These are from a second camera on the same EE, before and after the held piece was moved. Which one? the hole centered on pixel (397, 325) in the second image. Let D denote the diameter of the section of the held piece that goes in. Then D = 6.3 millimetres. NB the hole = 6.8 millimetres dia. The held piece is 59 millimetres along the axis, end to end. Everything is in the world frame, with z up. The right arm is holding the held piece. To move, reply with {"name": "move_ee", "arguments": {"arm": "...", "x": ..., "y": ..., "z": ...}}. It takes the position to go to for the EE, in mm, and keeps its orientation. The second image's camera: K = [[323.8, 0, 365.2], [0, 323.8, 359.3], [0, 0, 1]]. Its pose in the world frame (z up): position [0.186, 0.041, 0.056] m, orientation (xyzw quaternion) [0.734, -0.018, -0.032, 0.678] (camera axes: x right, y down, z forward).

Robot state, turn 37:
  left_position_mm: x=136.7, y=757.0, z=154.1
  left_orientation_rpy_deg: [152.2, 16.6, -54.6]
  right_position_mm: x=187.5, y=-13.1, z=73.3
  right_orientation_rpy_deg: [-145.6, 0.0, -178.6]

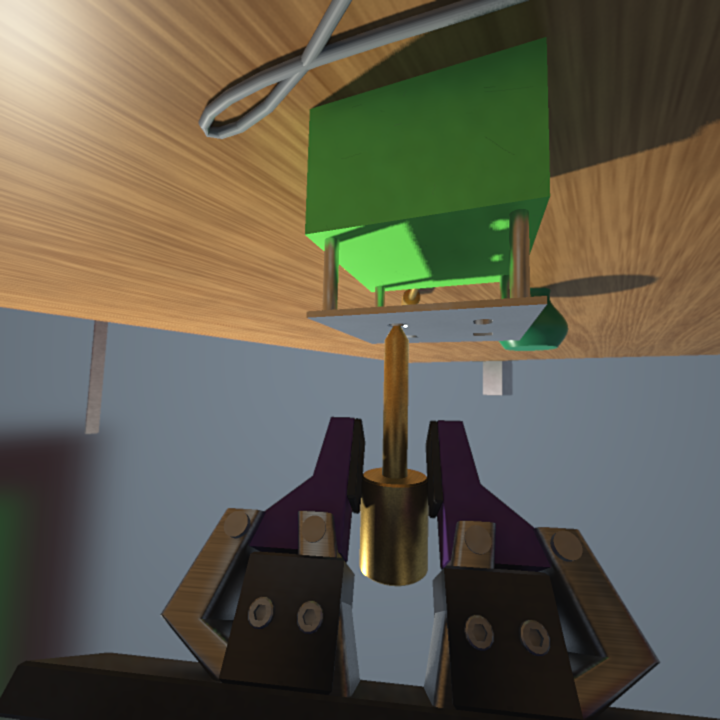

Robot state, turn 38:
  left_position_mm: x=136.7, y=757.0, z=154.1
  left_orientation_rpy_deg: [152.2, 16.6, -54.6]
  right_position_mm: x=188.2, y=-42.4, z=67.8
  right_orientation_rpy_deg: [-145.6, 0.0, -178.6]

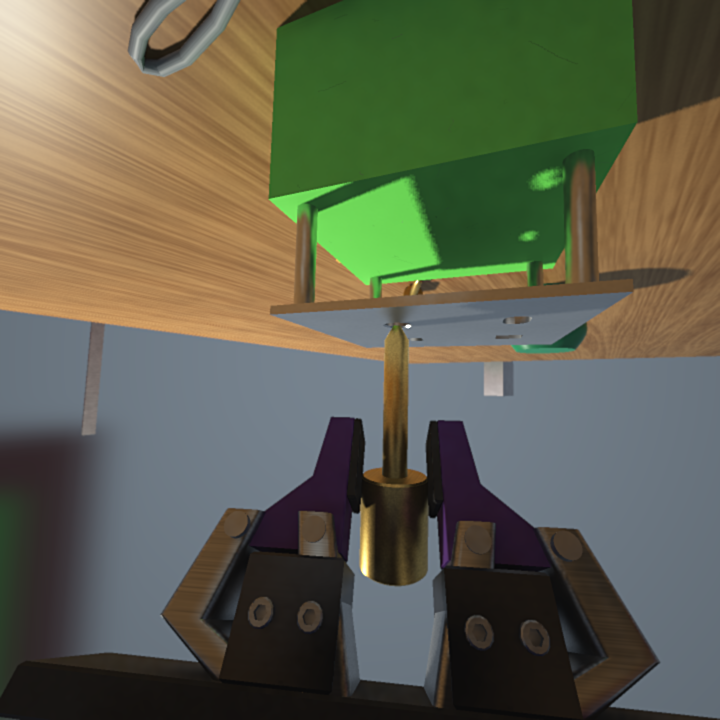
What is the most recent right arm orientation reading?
[-145.6, 0.0, -178.6]
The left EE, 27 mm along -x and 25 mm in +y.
{"name": "move_ee", "arguments": {"arm": "left", "x": 109.7, "y": 782.0, "z": 154.1}}
